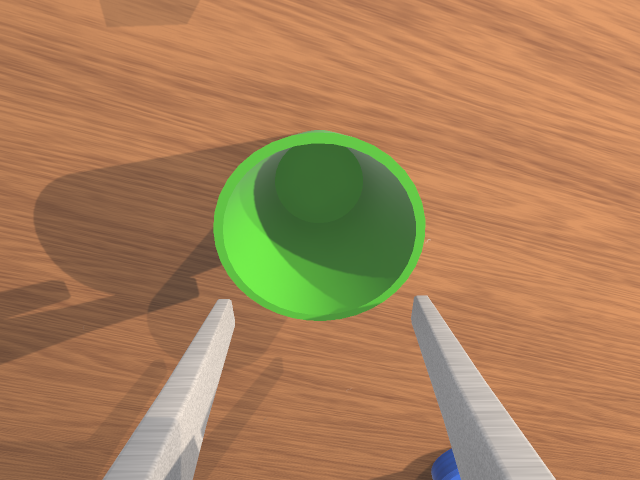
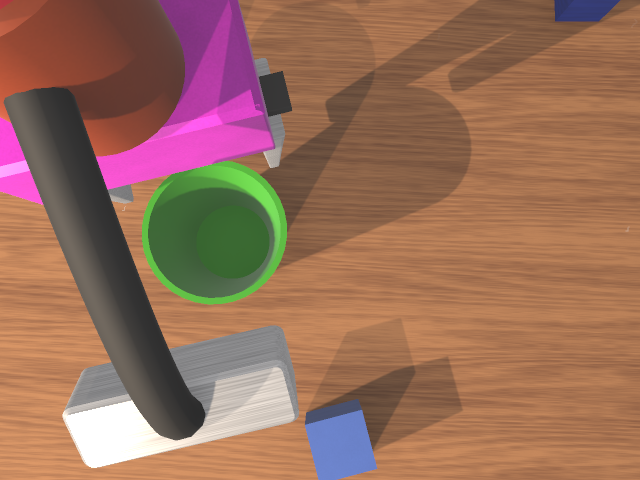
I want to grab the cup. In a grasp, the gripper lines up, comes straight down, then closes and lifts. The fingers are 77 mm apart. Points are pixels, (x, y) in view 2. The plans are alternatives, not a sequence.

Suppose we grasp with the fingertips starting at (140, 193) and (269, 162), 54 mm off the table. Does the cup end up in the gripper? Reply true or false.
false

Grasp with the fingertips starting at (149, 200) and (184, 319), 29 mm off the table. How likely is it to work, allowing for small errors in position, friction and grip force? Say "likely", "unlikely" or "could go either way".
unlikely
